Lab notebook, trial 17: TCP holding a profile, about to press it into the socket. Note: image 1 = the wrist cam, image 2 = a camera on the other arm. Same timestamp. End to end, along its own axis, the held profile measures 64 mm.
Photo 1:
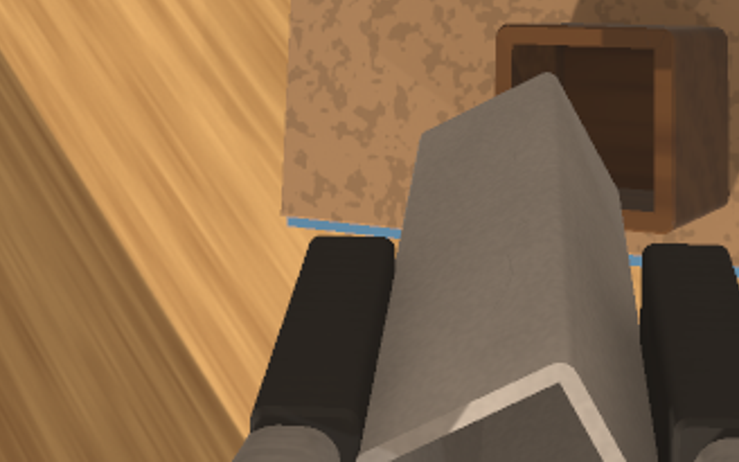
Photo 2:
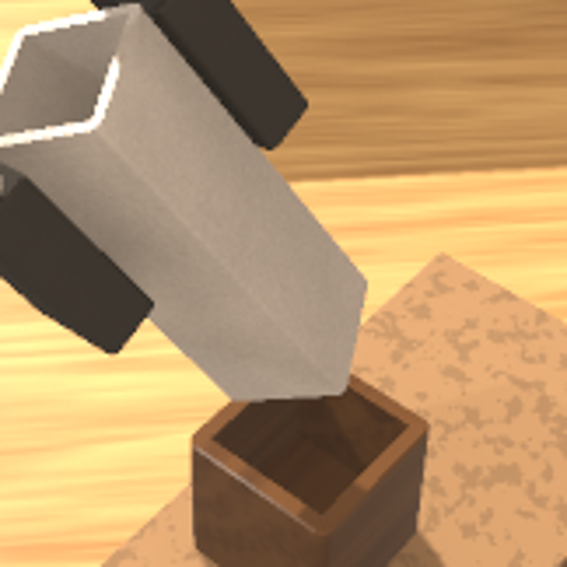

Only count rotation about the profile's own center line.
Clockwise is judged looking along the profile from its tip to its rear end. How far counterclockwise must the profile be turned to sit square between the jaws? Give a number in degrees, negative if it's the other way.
28.3

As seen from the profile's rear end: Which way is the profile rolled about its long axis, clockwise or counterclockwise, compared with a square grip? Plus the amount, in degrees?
28.3 degrees counterclockwise

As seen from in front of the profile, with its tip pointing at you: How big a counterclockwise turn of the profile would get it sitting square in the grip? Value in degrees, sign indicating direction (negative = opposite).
28.3

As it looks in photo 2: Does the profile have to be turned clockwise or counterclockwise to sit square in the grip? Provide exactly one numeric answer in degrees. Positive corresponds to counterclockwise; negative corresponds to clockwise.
-28.3
